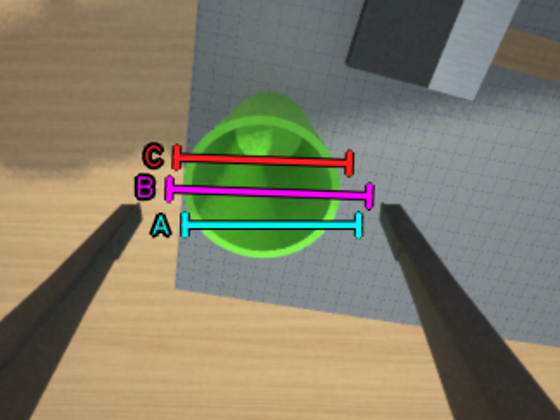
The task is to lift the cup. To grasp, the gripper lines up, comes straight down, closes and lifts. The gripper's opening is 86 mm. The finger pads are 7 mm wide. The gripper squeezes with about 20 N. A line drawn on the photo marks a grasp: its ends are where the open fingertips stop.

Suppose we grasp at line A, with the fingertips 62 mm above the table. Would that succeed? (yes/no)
no
